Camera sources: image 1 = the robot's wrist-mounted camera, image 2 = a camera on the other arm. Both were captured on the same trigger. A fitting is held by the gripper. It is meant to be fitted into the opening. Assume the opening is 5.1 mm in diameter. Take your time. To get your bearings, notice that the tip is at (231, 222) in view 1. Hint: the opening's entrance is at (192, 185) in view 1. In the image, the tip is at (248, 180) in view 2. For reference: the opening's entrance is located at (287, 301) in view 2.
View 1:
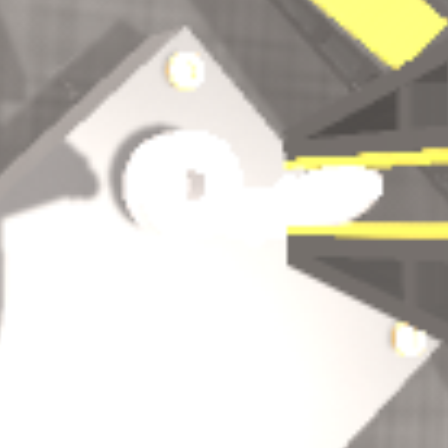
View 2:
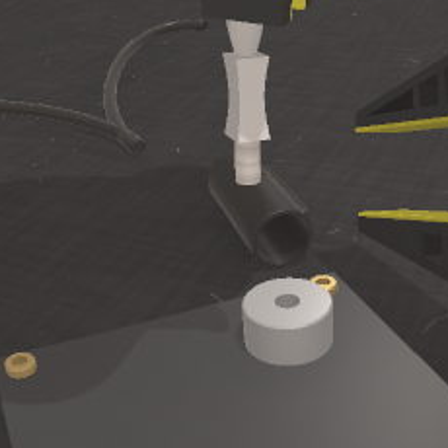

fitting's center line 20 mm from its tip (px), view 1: (284, 208)
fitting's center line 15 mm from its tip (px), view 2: (246, 97)
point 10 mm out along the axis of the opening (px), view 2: (285, 257)
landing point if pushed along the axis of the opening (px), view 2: (256, 313)
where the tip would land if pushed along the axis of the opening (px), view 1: (166, 220)
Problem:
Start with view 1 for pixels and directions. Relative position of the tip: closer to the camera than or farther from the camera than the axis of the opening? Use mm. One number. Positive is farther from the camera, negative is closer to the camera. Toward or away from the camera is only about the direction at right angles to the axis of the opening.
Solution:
-4.5
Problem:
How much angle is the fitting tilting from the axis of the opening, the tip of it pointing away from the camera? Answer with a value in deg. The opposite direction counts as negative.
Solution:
0.6
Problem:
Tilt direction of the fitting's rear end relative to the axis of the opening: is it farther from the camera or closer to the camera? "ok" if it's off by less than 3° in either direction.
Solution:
ok
